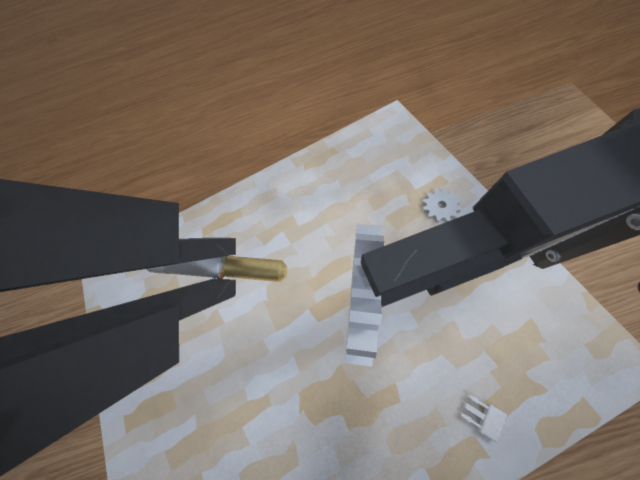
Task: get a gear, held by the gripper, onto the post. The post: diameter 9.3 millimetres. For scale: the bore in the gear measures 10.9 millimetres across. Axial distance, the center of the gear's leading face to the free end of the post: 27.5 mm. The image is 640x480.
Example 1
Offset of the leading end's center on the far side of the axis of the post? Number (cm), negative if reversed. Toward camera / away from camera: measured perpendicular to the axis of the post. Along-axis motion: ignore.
-1.35

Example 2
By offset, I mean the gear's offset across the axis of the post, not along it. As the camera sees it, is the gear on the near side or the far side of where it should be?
the near side

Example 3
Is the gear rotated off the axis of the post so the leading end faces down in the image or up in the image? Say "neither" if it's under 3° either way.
neither

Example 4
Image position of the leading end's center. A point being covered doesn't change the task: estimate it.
(351, 290)

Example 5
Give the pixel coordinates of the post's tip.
(285, 271)

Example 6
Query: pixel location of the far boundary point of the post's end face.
(287, 271)

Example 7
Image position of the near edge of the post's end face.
(284, 271)

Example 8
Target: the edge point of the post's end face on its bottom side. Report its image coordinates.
(285, 277)

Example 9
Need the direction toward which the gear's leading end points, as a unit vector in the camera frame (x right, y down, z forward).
[-0.99, -0.08, 0.12]

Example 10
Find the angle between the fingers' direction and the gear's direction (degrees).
27°

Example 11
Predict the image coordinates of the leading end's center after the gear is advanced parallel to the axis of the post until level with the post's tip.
(275, 283)

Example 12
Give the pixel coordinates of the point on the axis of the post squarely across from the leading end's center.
(351, 277)

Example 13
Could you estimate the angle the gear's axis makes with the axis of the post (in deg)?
1°
